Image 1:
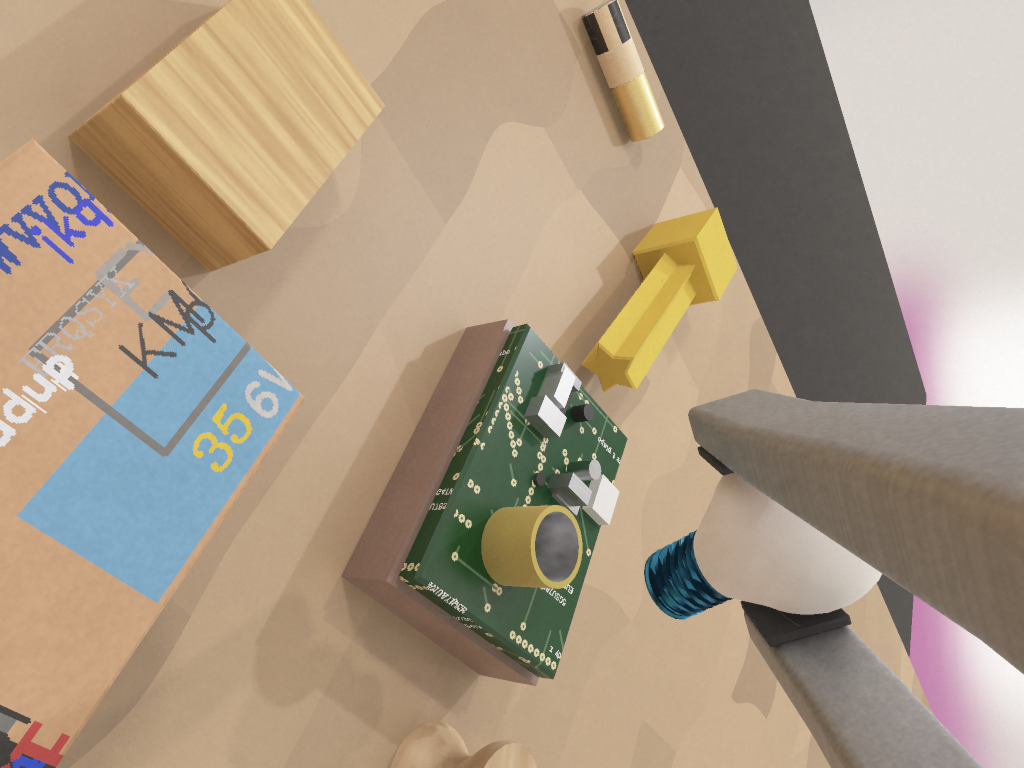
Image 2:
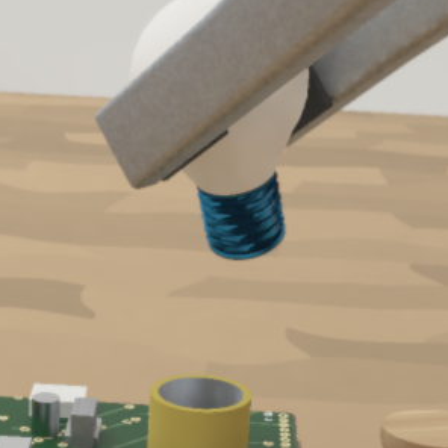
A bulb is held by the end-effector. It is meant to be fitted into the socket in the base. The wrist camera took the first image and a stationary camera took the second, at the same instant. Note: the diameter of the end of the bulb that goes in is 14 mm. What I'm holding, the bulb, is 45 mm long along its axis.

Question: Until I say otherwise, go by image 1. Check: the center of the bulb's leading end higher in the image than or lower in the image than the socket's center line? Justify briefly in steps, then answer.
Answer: Leading end at (669, 585), socket at (557, 546)
Gap along the axis ≈ 27.9 mm
Pushed straight in, it lands at (558, 580)
Its miss has a component of 33.5 px toward the bottom of the picture
Scale that way ≈ 4.63 px/mm
Offset = 33.5 / 4.63 = 7.2 mm
Answer: lower
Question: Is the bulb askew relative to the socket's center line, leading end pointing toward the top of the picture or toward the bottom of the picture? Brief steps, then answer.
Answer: Leading end at (669, 585)
30 mm back along its center line: (792, 527)
If it were straight, that would be at (825, 592)
The difference has a component of 64.1 px toward the top of the picture
At about 6.13 px/mm, that's 64.1 / 6.13 = 10.5 mm
Its tail end leans asin(10.5 / 30) = 20° that way, so its leading end points toward the bottom of the picture
Answer: down
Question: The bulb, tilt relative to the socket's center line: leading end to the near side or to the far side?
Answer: far side
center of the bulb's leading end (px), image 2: (246, 237)
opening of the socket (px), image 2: (200, 392)
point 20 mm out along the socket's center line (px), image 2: (207, 286)
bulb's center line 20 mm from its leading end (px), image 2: (229, 139)
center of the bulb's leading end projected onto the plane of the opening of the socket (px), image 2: (235, 387)
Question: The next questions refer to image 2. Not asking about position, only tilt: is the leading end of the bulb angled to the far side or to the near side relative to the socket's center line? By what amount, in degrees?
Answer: 21 degrees to the far side
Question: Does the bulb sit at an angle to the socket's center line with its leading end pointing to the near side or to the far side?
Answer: far side
